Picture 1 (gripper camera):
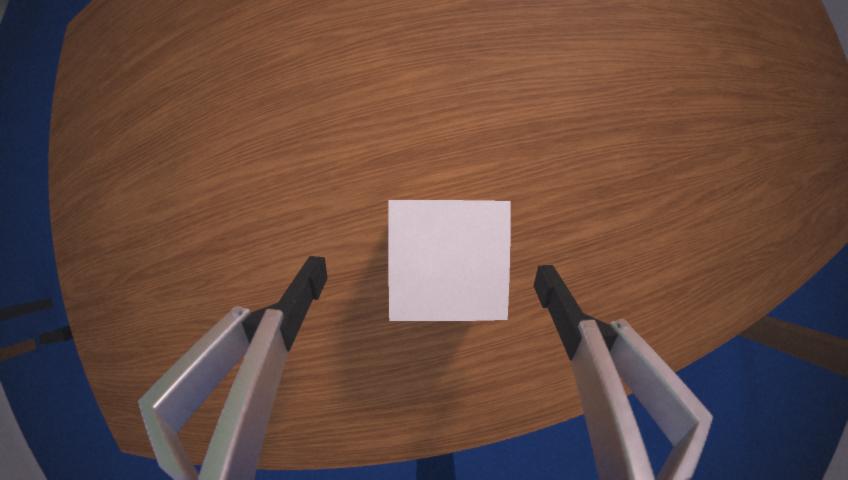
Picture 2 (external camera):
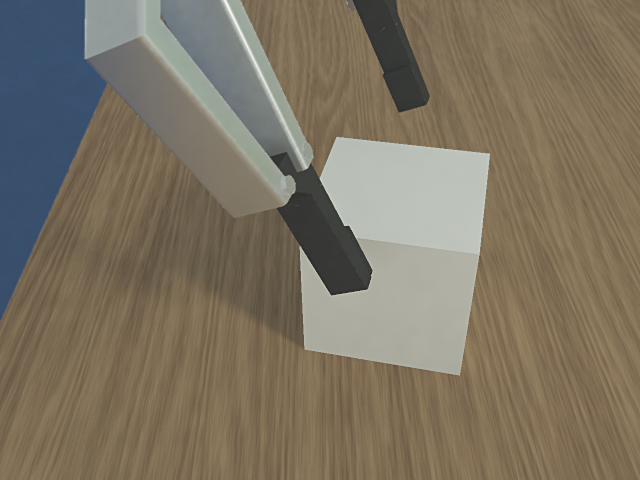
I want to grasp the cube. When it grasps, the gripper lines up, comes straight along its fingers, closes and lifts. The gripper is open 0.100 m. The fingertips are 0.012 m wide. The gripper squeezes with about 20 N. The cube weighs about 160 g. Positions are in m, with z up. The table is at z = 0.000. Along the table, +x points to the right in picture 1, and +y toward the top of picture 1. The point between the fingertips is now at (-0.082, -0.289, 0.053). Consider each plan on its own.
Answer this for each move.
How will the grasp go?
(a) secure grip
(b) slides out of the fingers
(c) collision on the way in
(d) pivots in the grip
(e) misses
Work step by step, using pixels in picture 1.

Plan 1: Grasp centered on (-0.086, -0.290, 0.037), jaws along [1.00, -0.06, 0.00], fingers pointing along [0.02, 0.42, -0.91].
Open fingertips: (328, 263) and (518, 273)
Their height above the table: 0.037 m
Way in: clear.
The fingers overlap it by 0.024 m from their tips.
Width at the pads: 0.056 m
Once gripped, the pads press on it head-on.
Weight: about 160 g
Center of mass: (446, 255)
The pads can hold that.
Answer: a

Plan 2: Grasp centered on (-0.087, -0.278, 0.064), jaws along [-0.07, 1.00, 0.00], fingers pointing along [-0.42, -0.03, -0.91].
Open fingertips: (414, 134) and (429, 358)
Their height above the table: 0.064 m
Way in: clear.
Between the pads: nothing. They close 0.006 m short of it.
Answer: e

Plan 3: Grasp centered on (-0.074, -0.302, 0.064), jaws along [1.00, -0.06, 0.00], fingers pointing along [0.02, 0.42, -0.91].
Open fingertips: (338, 296) and (557, 306)
Their height above the table: 0.064 m
Way in: clear.
Between the pads: nothing. They close 0.006 m short of it.
Answer: e
